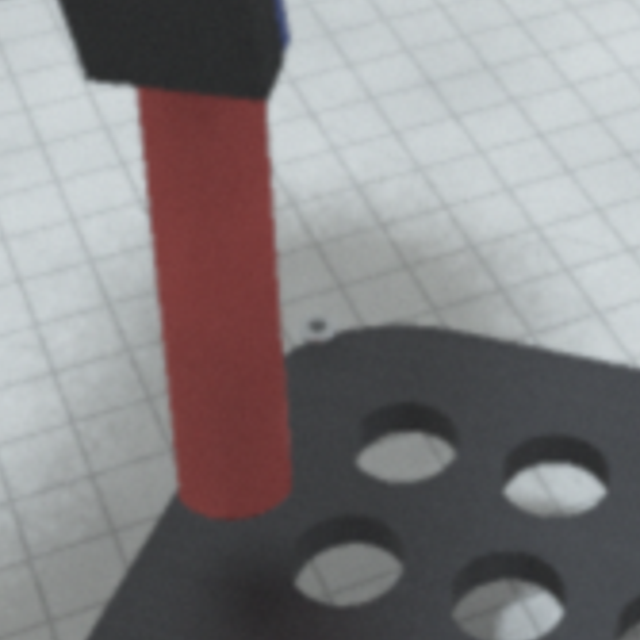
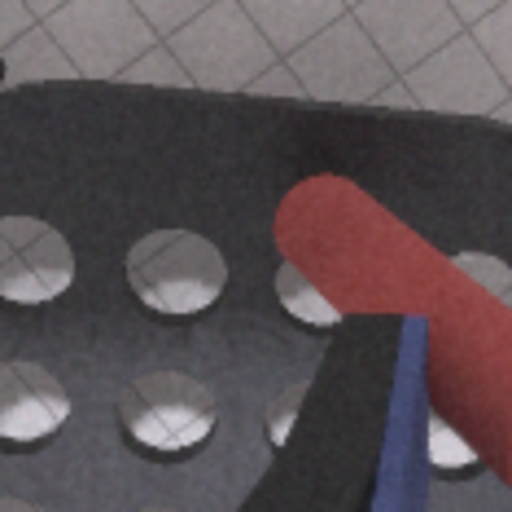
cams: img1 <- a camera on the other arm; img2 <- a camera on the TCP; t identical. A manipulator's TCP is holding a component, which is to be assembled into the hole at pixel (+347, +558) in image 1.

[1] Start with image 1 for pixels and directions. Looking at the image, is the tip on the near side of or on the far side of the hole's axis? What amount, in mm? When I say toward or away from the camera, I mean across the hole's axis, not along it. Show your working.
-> Image 1: tip at [236, 494], hole at [347, 558]
Image 2: tip at [321, 222], hole at [325, 290]
Let g be the gap along the axis, d the offset away from image 1's camera, and s the offset to the right in image 1
s ≈ -9.9 mm
In image 1 it looks 7.9 mm out along the axis: 0.63 g + 0.77 d + 0.04 s = 7.9
In image 2 it looks 0.0 mm across the axis (right is positive): 0.93 d + 0.36 s = 0.0
Solving: g = 8.5 mm, d = 3.8 mm
So: Far side, 3.8 mm
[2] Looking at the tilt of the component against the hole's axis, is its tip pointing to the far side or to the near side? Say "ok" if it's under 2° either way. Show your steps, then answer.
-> If it were straight, the component would be seen about 42° from end-on
It's seen about 56° from end-on
Its tail end leans 56 - 42 = 14° to the far side, so its tip points to the near side
So: Near side
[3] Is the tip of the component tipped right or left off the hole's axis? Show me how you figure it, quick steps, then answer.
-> Tip at [236, 494]
30 mm back along its center line: [212, 218]
If it were straight, that would be at [188, 266]
The difference has a component of 29.7 px right
At about 11.55 px/mm, that's 29.7 / 11.55 = 2.6 mm
Its tail end leans asin(2.6 / 30) = 5° that way, so its tip points left
So: Left
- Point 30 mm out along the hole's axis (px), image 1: [318, 347]
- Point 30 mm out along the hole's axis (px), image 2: [332, 385]
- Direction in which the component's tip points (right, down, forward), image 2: [-0.38, -0.30, 0.87]
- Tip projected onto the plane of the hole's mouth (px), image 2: [319, 201]
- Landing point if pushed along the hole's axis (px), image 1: [246, 547]
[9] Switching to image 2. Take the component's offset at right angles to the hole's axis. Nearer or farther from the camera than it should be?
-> nearer
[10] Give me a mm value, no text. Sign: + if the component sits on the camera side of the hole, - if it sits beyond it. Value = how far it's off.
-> 10.6
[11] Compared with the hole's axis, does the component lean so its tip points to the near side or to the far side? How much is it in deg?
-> Far side, 1°
